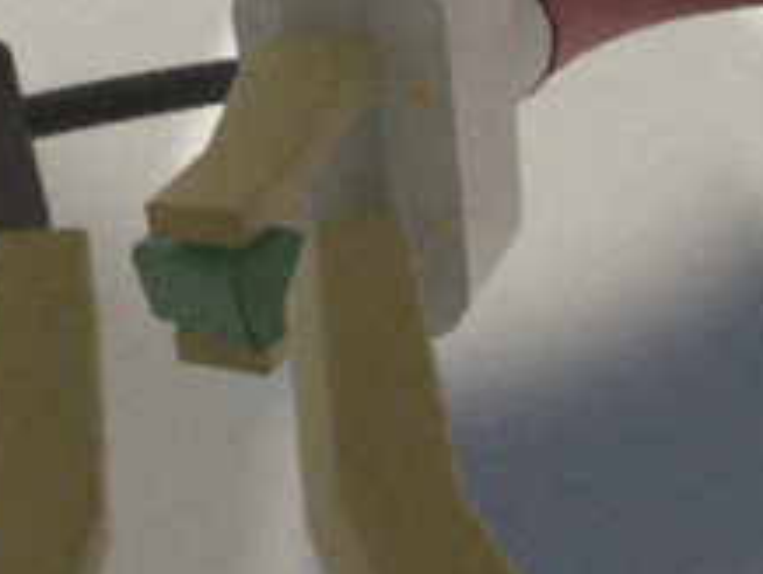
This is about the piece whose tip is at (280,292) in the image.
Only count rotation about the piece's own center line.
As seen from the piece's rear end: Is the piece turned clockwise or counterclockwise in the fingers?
Clockwise

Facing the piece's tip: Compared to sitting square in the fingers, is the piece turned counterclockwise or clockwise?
Counterclockwise

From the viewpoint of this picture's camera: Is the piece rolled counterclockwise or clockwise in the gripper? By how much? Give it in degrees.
7 deg counterclockwise
